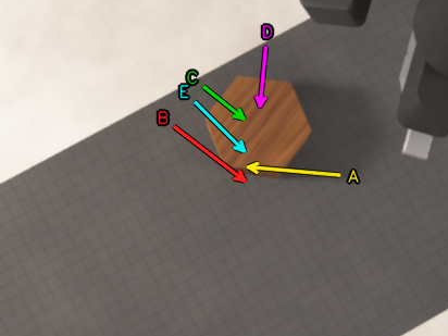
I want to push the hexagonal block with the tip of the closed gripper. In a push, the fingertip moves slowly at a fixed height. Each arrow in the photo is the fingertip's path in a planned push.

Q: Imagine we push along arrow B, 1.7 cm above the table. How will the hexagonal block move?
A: It slides, and turns counterclockwise by about 25° (seen from above).

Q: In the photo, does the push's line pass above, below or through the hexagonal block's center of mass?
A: Below it

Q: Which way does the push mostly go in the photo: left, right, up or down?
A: right

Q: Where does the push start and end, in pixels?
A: From (174, 126) to (244, 180)
